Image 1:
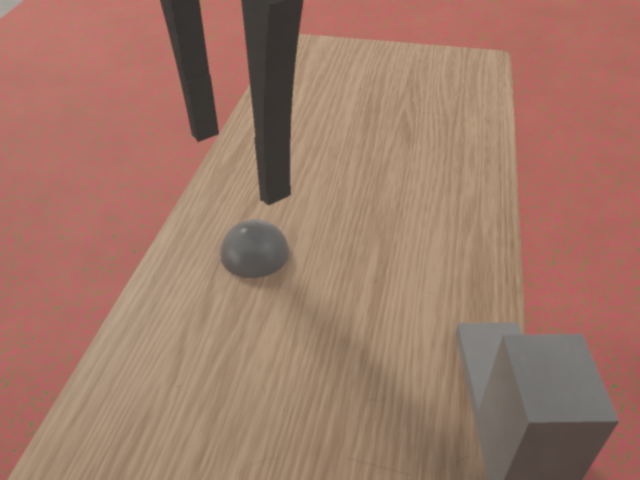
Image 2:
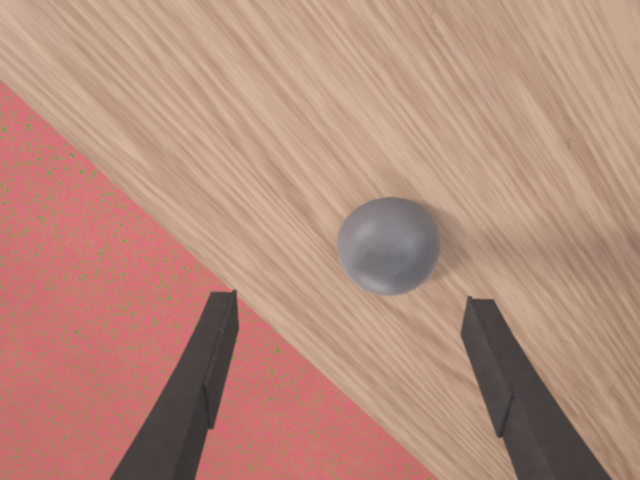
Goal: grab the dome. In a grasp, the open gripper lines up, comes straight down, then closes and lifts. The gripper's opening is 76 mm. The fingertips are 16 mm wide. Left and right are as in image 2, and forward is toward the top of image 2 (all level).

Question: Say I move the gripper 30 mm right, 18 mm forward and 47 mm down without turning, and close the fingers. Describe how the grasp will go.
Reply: A finger catches its edge, and pushes it aside.

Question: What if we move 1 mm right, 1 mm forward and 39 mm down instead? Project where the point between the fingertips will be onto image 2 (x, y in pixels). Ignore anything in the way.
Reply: (349, 252)

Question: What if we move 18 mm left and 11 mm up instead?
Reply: (295, 331)

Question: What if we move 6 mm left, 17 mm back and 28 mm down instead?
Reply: (332, 305)
